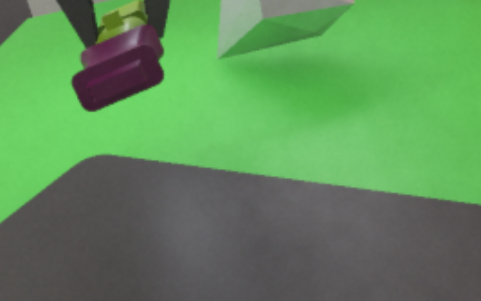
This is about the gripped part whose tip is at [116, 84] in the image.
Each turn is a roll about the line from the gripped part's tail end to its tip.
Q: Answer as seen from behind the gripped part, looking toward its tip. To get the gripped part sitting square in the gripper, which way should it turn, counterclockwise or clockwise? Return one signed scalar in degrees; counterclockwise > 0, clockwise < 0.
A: +15
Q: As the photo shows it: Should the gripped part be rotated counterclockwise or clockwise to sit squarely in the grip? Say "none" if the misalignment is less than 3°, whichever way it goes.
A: clockwise
